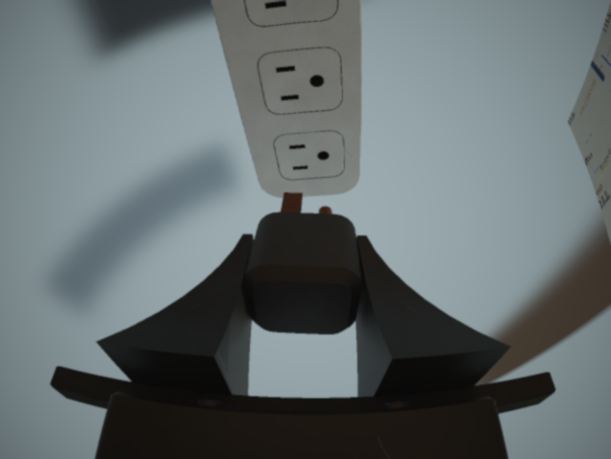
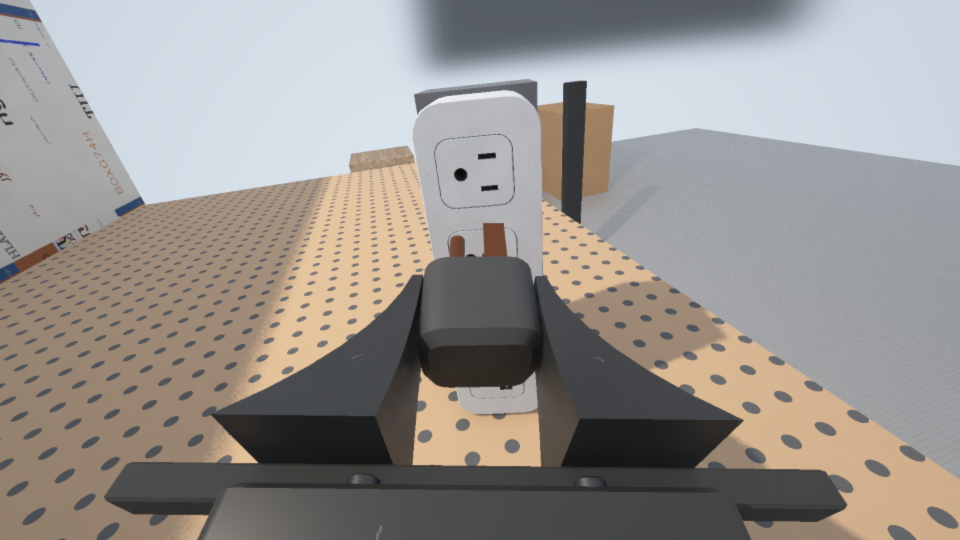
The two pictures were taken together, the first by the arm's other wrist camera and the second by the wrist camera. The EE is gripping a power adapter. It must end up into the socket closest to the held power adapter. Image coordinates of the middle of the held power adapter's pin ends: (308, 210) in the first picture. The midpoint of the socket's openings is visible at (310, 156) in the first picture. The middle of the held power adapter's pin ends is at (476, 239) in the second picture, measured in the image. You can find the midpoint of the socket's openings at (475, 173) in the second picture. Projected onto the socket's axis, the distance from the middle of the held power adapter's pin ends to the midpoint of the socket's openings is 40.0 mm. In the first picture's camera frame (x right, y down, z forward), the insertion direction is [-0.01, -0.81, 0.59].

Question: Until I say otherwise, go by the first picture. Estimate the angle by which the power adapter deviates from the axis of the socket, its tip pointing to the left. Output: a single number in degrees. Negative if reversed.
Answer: -2
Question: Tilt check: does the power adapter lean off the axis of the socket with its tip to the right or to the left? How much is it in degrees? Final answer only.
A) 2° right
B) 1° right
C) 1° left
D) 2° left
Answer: A
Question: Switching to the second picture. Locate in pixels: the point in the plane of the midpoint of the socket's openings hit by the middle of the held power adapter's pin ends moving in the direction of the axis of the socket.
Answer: (479, 199)
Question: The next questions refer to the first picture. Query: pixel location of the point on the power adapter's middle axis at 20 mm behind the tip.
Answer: (305, 247)
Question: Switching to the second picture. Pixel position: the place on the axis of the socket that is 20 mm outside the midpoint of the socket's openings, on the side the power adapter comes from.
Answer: (473, 188)
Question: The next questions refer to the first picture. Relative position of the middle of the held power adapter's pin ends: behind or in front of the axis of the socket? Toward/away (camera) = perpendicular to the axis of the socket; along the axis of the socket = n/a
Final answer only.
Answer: In front
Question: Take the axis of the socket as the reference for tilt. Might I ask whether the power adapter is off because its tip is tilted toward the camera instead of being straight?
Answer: No
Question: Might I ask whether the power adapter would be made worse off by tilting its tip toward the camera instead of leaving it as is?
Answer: No
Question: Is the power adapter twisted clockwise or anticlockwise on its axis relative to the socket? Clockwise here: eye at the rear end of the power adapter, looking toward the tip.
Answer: Clockwise
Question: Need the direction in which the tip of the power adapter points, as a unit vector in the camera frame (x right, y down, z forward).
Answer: [0.04, -0.59, 0.80]
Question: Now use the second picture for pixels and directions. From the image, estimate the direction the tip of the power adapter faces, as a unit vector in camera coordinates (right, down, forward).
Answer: [-0.03, -0.73, 0.69]
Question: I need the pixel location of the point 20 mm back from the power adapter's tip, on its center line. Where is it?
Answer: (477, 287)
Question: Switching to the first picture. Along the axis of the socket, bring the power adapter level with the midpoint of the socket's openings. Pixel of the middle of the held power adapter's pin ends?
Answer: (306, 138)
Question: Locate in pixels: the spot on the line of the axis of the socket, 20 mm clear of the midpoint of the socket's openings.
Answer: (311, 189)
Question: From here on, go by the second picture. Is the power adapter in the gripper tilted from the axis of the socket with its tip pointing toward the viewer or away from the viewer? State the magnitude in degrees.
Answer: 17° toward
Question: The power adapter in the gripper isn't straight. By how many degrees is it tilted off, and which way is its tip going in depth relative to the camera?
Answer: 17°, tip toward the camera
